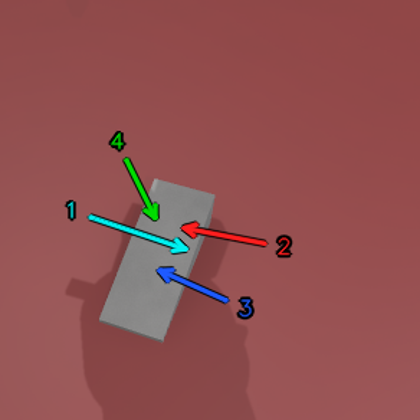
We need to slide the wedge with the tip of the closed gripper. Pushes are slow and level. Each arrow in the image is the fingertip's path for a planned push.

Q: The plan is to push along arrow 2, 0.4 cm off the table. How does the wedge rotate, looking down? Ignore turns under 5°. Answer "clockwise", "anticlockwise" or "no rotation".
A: anticlockwise
